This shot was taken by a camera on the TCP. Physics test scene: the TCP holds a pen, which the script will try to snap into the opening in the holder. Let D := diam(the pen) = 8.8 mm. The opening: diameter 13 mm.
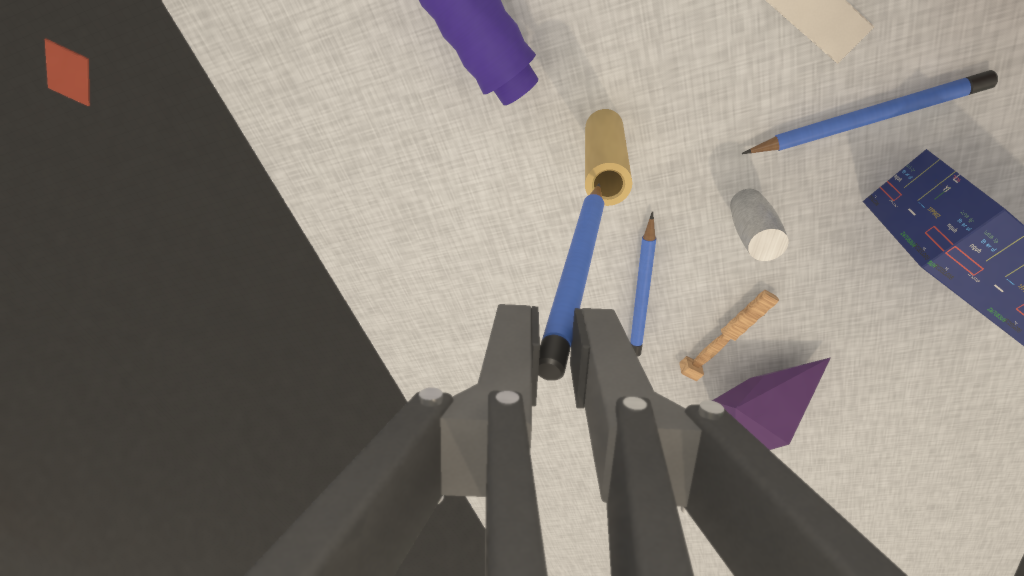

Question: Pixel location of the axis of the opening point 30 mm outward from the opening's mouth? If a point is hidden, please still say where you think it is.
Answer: [610, 217]
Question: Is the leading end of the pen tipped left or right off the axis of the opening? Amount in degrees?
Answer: right, 8°
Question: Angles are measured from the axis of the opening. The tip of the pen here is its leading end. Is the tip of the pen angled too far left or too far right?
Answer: Too far right
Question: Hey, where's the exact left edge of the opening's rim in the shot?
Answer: [594, 186]
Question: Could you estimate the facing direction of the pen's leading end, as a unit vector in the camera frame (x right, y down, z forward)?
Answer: [0.24, -0.60, 0.77]
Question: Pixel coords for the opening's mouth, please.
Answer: [608, 184]
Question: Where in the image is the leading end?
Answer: [599, 184]
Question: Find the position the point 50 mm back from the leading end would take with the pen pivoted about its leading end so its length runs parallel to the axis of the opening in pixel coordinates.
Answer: [601, 243]
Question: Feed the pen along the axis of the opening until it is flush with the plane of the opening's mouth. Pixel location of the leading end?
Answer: [598, 181]
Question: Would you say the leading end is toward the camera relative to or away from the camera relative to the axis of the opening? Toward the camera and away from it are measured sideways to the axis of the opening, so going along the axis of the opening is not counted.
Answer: toward
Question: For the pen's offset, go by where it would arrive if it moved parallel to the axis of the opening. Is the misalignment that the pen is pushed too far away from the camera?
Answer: No
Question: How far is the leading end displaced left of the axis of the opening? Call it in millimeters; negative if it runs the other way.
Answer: 4.2
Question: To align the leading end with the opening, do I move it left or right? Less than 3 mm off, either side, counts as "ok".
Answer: right
